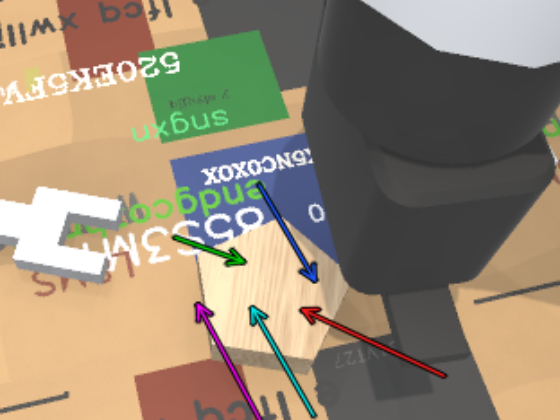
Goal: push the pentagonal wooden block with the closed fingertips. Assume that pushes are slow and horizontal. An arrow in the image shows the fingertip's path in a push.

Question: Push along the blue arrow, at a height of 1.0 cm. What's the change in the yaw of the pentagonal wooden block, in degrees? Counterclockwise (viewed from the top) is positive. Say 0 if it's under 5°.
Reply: -39
